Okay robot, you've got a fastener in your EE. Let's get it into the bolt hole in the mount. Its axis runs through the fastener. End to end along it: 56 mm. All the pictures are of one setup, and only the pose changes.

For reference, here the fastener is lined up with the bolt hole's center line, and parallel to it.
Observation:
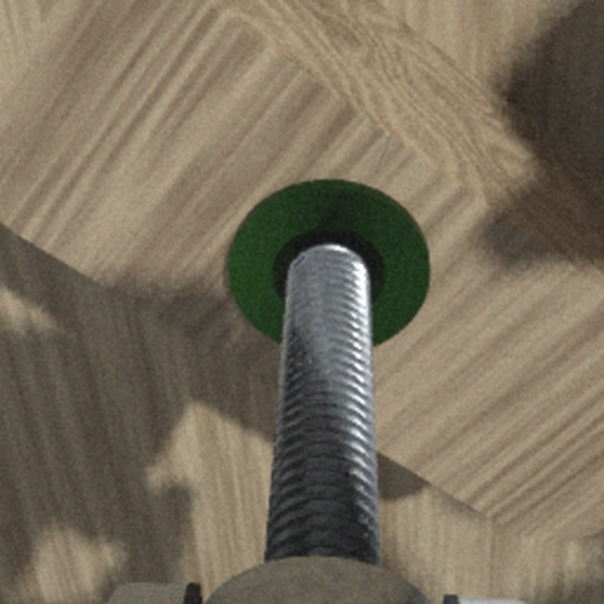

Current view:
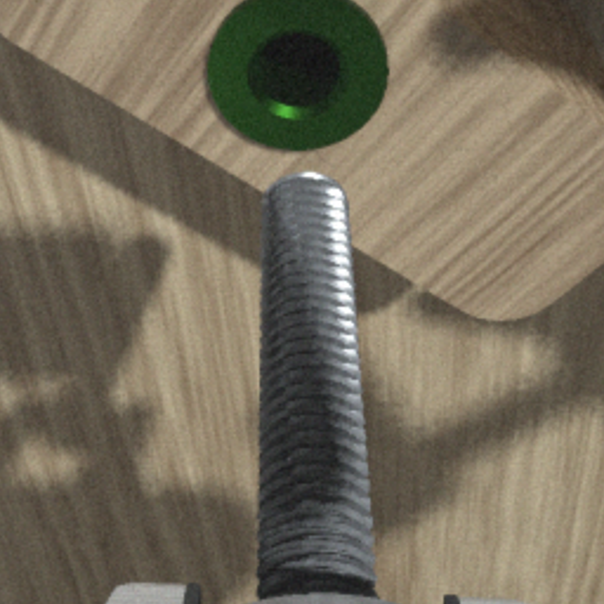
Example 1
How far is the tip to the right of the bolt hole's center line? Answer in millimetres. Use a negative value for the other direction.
+1.2

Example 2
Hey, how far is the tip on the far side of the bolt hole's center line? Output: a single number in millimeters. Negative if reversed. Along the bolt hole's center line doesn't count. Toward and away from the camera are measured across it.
+1.2

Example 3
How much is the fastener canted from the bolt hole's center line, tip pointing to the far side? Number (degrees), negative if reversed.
-7

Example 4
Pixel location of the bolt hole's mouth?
(297, 75)

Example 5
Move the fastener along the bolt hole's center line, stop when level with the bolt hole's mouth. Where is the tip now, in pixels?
(306, 83)
